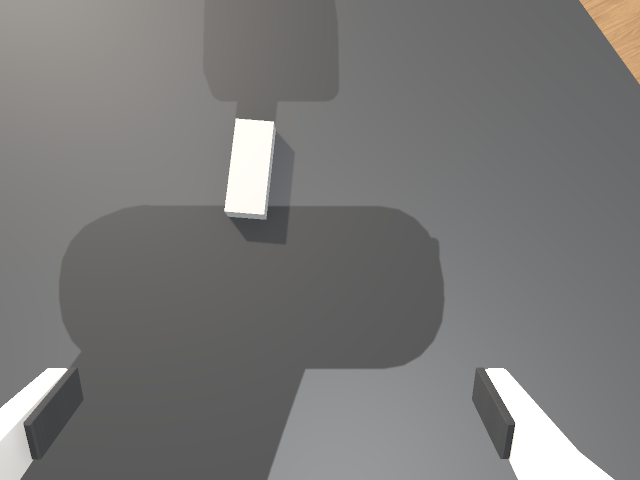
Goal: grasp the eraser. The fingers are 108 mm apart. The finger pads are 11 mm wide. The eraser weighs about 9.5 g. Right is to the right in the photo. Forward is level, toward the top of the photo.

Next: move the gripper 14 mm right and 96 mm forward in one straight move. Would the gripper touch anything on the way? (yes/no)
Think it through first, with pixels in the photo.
Path of the gripper's tip: [278, 383] to [328, 66]
Height above the table: 113 mm to 113 mm
Nothing is in the way.
Answer: no
